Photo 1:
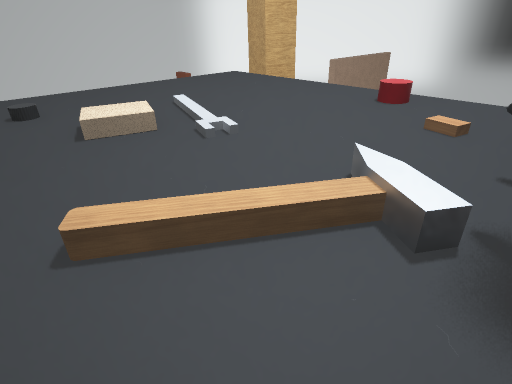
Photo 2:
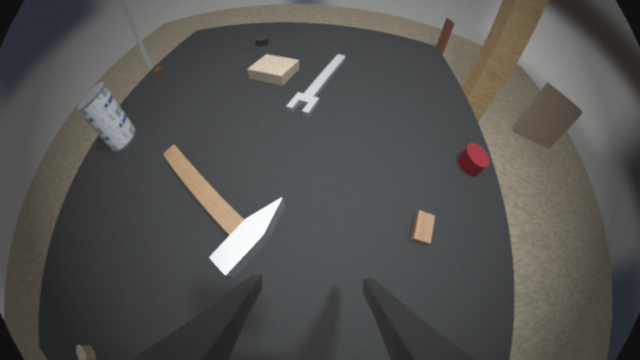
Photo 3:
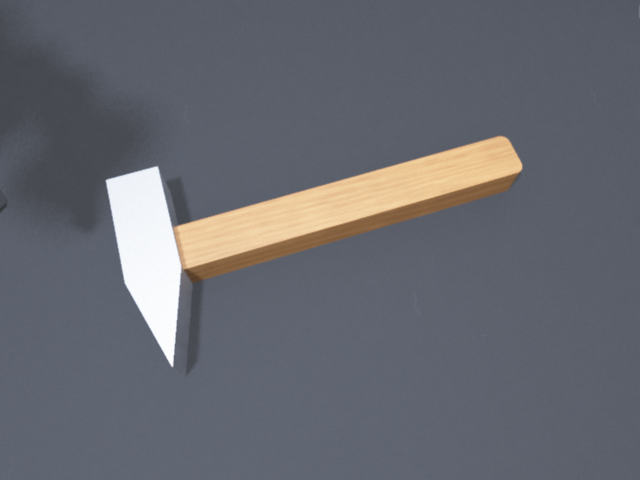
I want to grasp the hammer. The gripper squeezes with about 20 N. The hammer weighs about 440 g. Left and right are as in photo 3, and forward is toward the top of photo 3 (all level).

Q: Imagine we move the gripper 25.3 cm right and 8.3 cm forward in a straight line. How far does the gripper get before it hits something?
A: All the way
